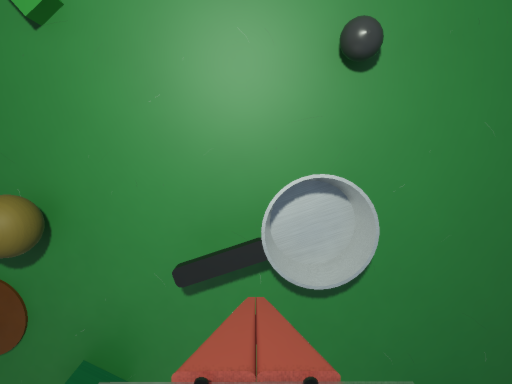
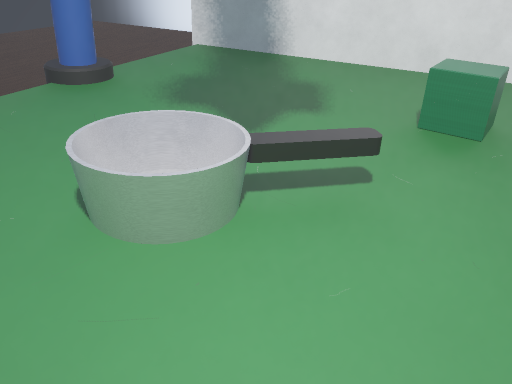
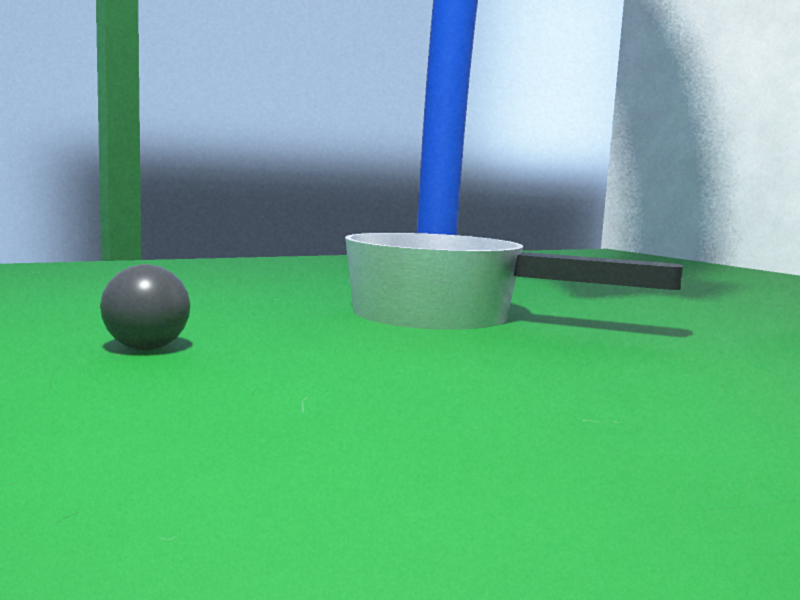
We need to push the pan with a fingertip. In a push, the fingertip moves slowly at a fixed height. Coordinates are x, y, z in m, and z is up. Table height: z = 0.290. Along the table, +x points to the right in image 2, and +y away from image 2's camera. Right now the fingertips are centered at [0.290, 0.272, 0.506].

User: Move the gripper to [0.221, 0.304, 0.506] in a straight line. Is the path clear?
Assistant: Yes.
